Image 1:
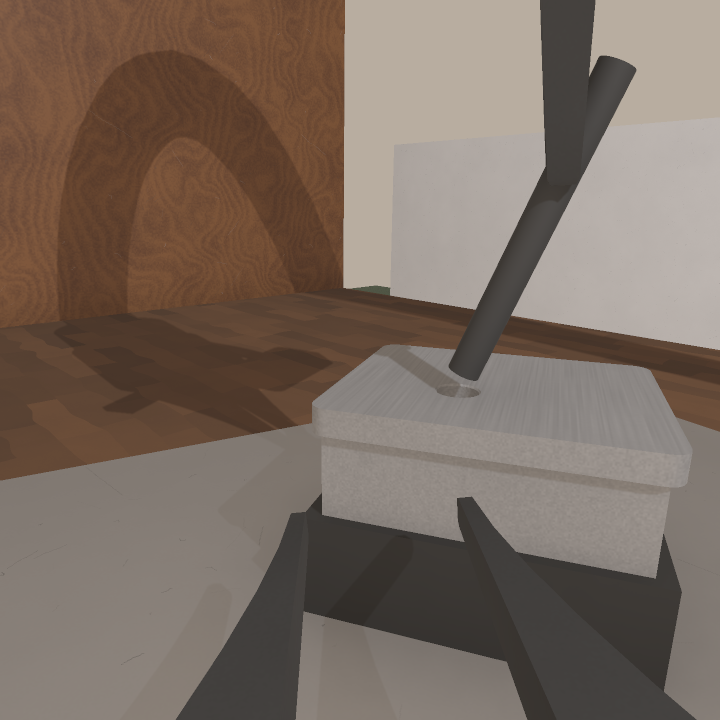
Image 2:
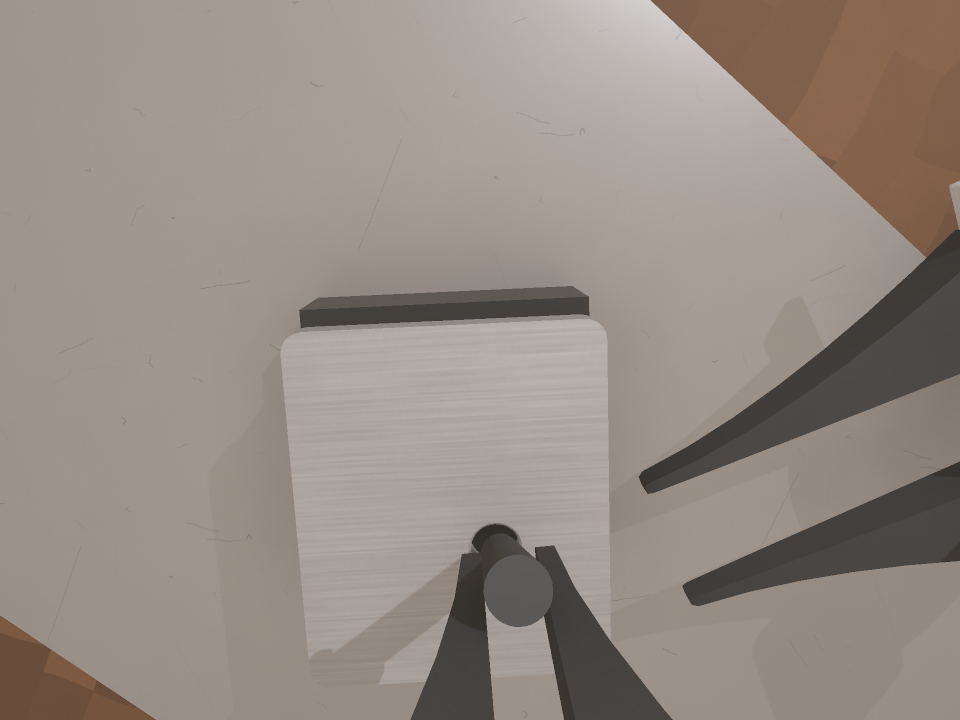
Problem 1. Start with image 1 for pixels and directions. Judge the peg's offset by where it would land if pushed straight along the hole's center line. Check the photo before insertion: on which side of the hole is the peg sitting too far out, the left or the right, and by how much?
The right, 1.2 mm

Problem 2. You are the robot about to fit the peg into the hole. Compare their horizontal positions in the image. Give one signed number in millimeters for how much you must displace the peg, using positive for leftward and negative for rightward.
+1.2 mm

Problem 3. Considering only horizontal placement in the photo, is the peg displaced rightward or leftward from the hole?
It's displaced rightward.

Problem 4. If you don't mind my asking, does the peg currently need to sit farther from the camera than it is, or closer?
farther

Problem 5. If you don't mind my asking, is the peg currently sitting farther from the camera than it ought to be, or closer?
closer

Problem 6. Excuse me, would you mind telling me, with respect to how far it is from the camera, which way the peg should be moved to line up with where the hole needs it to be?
Farther from the camera

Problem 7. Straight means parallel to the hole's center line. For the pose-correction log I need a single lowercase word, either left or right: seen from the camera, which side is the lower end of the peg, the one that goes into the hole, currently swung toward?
left

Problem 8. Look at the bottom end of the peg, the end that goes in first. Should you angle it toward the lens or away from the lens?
toward

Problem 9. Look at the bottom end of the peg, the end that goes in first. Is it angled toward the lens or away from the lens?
away
